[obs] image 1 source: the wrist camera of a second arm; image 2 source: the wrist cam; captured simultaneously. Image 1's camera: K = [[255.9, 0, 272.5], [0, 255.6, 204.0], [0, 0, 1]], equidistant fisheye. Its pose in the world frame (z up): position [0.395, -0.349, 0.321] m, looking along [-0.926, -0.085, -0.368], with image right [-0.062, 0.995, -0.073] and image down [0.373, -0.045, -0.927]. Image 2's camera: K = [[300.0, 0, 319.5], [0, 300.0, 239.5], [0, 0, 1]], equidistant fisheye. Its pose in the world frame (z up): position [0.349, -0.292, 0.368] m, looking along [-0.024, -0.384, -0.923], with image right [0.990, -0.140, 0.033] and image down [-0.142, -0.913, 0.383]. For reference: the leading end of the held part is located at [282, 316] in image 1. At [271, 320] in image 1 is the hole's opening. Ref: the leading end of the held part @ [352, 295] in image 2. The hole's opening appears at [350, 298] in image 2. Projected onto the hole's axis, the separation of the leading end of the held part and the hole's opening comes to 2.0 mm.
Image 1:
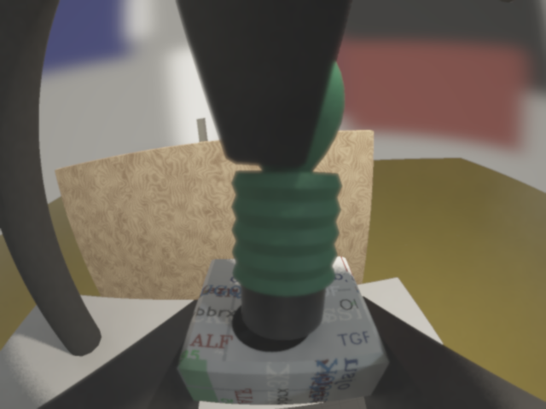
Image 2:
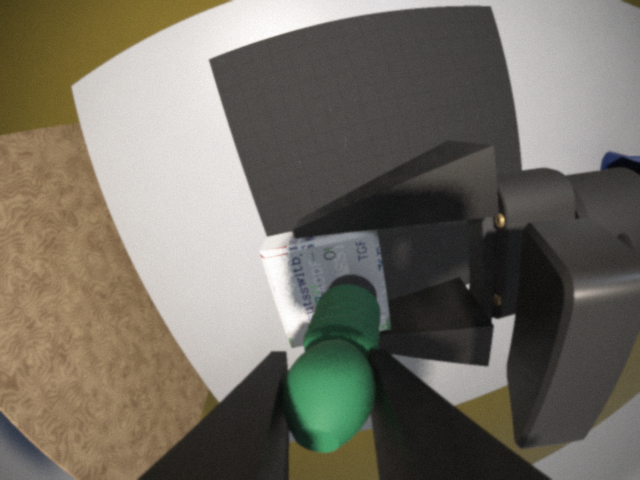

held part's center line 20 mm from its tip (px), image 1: [285, 231]
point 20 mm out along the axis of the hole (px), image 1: [270, 247]
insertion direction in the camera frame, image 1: [0.01, 0.93, 0.36]
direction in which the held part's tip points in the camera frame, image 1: [-0.02, 0.99, 0.15]
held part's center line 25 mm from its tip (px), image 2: [342, 337]
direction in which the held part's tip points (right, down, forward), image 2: [0.20, -0.33, 0.92]
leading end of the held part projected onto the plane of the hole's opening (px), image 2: [351, 292]
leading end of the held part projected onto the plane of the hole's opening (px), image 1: [282, 322]
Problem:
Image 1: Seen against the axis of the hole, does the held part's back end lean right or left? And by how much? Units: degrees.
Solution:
1° right
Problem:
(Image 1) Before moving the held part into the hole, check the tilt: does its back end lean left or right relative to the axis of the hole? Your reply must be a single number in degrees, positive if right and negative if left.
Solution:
1
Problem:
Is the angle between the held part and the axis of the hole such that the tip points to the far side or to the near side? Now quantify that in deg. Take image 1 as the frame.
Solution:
13° to the near side
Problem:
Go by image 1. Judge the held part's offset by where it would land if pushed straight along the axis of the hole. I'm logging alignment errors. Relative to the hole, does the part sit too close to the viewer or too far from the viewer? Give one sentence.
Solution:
It sits too close to the viewer.
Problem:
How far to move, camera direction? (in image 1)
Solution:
1 mm away from the camera.
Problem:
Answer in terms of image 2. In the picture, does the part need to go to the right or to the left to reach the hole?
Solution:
It needs to go to the left.
